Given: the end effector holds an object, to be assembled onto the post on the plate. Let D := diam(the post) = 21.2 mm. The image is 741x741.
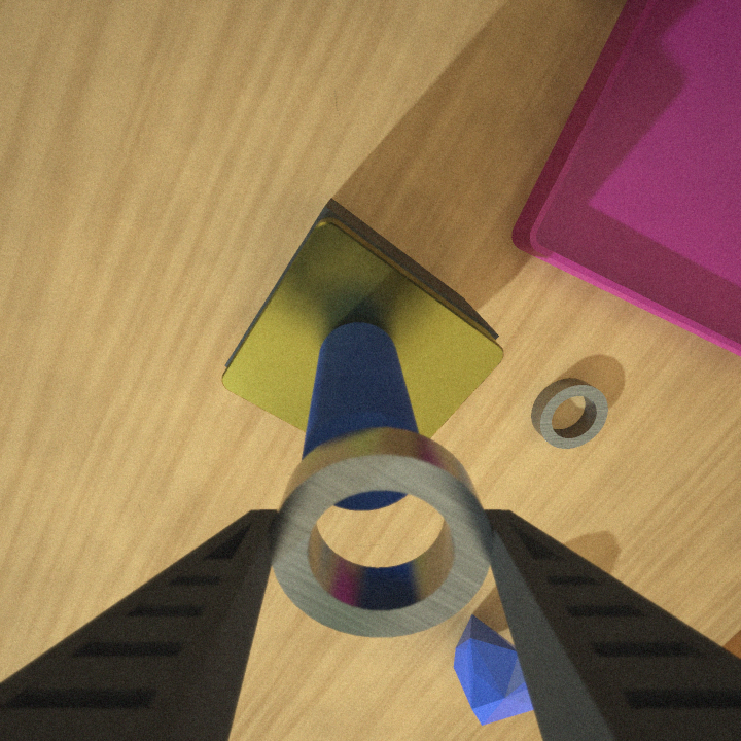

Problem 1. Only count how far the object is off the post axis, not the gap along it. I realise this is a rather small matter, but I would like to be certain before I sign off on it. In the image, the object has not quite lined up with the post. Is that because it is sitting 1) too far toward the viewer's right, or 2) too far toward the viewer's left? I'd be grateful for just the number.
1

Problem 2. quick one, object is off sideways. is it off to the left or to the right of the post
to the right

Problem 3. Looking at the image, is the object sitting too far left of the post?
No

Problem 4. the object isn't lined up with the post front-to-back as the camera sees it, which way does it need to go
forward, toward the camera

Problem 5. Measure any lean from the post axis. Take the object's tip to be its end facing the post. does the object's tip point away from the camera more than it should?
yes

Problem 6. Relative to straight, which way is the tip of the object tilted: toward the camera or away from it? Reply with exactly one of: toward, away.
away

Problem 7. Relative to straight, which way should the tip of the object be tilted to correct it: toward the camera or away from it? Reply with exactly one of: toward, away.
toward

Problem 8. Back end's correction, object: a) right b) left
a
